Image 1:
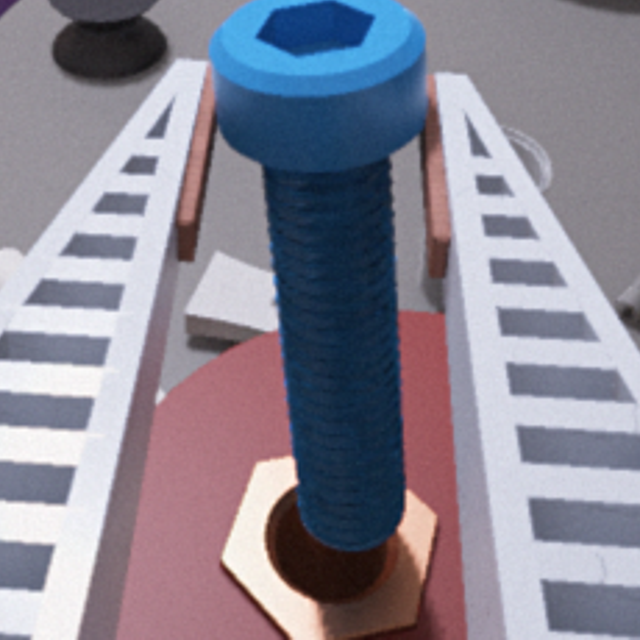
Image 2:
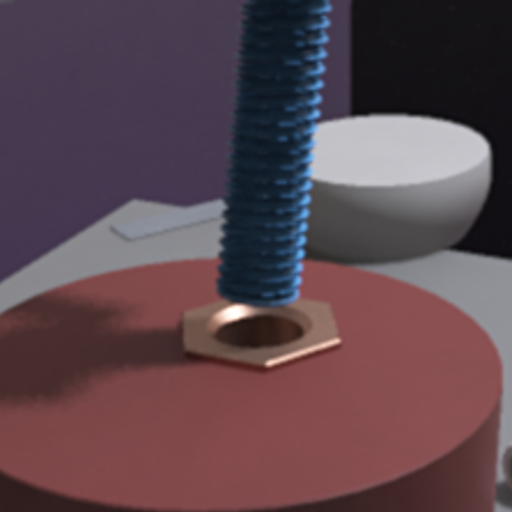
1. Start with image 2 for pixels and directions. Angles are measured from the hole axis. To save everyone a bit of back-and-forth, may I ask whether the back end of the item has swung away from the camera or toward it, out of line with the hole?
Away
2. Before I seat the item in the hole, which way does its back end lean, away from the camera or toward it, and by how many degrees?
Away from the camera, by 5 degrees.
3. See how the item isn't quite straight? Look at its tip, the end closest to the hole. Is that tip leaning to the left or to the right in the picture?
Left
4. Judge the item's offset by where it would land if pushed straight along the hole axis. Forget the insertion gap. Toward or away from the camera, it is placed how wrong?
Too much toward the camera
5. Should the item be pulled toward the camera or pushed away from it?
pushed
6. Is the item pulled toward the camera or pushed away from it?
pulled
